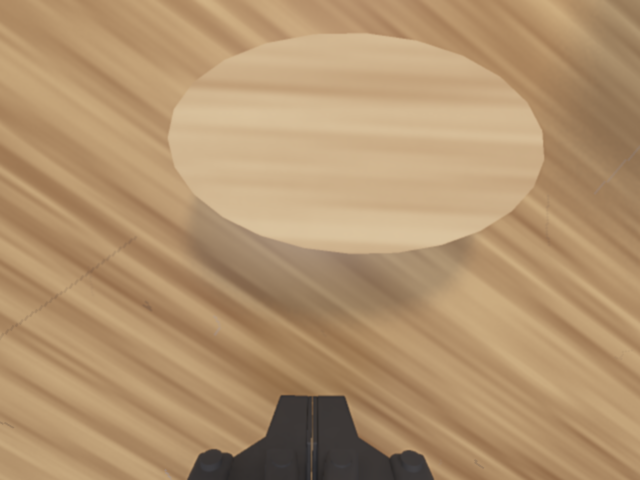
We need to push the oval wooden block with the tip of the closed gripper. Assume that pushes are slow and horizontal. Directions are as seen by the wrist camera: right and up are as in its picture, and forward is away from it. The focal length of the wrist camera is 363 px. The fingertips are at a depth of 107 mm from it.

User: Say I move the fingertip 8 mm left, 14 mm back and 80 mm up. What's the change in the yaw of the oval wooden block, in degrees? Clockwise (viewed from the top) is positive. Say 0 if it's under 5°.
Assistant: 22
